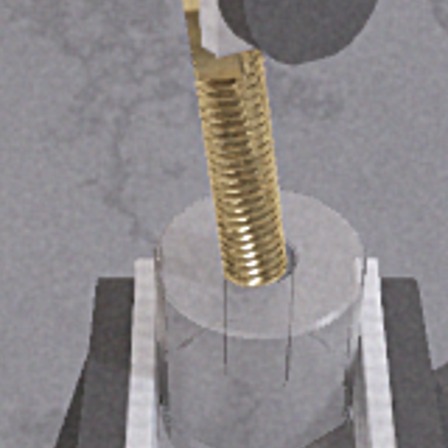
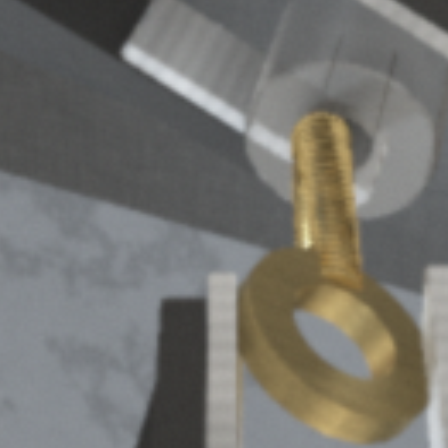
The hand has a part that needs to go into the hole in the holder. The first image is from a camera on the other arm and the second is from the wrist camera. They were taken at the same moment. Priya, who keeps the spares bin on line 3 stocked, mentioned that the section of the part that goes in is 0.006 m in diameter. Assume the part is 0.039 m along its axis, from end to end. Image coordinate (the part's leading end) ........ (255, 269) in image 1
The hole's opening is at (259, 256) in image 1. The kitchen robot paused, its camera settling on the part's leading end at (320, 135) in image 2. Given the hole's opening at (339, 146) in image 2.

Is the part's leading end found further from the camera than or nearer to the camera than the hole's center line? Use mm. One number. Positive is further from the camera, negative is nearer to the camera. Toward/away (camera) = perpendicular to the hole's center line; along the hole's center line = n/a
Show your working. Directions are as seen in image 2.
Image 2: tip at (320, 135), hole at (339, 146)
Image 1: tip at (255, 269), hole at (259, 256)
Let g be the gap along the axis, d the offset away from image 2's camera, and s the offset to the right in image 2
s ≈ -2.2 mm
In image 2 it looks -0.5 mm out along the axis: 0.63 g + 0.78 d + 0.01 s = -0.5
In image 1 it looks -0.4 mm across the axis (right is positive): 0.94 d - 0.35 s = -0.4
Solving: g = 0.8 mm, d = -1.2 mm
So: -1.2

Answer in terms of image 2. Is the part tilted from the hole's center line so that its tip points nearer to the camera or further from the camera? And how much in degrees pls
Further, 4 degrees
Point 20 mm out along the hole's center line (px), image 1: (265, 83)
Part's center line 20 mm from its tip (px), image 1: (229, 73)
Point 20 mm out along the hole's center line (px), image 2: (302, 278)
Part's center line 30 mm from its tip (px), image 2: (333, 344)
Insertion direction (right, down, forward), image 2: [0.22, -0.65, 0.73]
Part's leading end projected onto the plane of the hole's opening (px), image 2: (321, 131)
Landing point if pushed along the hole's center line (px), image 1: (255, 274)

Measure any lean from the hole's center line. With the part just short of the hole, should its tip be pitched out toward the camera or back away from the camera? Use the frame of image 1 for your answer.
Back away from the camera

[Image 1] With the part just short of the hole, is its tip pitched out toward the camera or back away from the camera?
Out toward the camera
